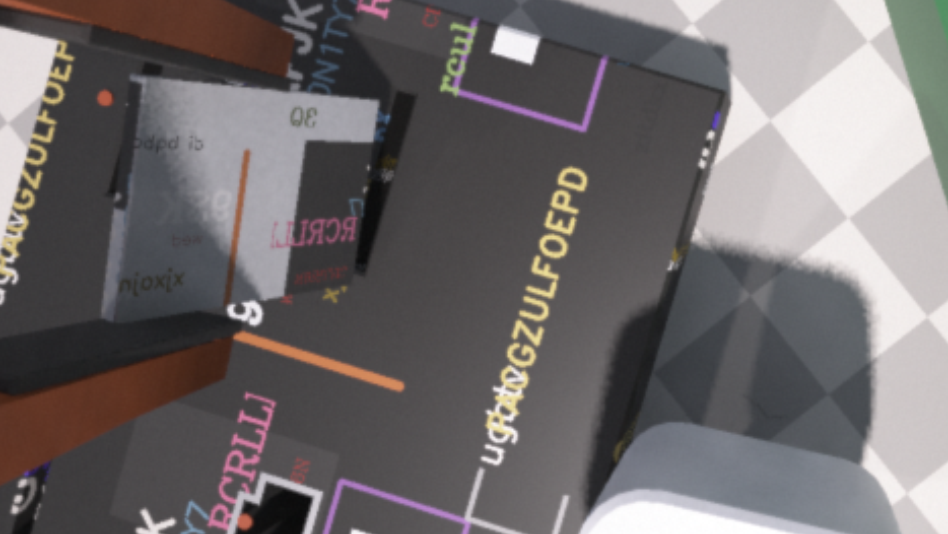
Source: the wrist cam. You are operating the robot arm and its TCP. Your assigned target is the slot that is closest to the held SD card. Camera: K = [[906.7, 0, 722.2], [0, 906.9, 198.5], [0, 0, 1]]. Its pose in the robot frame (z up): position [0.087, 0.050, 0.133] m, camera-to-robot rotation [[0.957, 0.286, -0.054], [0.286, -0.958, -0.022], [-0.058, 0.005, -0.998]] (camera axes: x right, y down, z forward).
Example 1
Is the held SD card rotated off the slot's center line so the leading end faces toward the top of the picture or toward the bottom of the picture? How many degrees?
2° up
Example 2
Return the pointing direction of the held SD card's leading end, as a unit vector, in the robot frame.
[0.26, 0.10, -0.96]
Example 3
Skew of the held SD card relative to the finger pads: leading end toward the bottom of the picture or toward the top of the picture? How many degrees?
6° up
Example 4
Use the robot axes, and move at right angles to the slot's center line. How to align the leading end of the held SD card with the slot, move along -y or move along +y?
+y
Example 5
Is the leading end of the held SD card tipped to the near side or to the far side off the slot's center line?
near side
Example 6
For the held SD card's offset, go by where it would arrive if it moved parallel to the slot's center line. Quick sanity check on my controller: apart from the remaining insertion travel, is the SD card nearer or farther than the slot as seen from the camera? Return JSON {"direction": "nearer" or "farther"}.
{"direction": "farther"}
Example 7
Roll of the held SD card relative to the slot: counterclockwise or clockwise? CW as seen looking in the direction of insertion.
counterclockwise
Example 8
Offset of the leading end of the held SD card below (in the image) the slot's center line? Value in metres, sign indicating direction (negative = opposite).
0.0015
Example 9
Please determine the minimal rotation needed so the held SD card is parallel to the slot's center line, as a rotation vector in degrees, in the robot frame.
[-6, 15, 0]
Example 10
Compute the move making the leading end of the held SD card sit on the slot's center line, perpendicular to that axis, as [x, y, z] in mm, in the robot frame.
[0.4, 1.6, 0.0]
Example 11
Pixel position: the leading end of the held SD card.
(359, 192)
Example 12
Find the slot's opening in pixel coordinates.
(379, 181)
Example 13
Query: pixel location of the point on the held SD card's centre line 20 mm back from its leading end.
(228, 196)
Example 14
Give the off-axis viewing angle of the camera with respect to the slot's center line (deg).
24
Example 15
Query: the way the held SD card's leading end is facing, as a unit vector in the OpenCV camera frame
[0.33, -0.03, 0.94]
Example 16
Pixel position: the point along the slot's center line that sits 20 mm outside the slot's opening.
(300, 178)
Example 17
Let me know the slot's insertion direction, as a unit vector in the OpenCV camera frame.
[0.06, -0.01, 1.00]
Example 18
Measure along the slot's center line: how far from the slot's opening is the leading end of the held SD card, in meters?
0.0038 m
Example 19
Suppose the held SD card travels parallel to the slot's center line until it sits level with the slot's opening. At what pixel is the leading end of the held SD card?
(372, 192)
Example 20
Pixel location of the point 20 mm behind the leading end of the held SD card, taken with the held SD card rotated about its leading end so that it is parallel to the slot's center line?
(273, 191)
